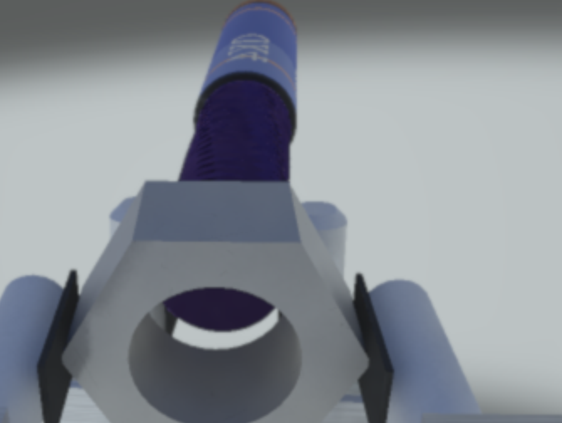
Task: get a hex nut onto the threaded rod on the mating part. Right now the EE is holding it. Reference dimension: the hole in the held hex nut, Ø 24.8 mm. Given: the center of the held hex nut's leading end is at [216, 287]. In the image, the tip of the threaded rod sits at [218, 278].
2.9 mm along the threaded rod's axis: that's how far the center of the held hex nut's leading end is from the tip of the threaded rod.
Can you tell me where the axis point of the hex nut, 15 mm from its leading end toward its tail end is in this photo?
[215, 339]

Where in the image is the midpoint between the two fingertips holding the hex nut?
[215, 306]

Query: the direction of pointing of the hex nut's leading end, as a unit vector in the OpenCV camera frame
[0.01, -0.46, 0.89]

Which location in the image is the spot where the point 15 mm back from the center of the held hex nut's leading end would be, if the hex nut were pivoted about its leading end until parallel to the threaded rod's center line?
[206, 340]

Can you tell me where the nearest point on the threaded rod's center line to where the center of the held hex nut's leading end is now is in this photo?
[216, 287]

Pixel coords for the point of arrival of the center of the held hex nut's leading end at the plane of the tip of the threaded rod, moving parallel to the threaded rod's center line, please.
[217, 278]

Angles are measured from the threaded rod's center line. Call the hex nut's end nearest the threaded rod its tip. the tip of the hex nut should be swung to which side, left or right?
right

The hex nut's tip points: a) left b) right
a

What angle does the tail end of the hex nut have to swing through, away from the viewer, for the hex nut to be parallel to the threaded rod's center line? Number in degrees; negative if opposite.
+1.5

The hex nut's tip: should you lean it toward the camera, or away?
toward

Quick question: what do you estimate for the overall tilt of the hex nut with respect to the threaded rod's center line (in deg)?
4.9
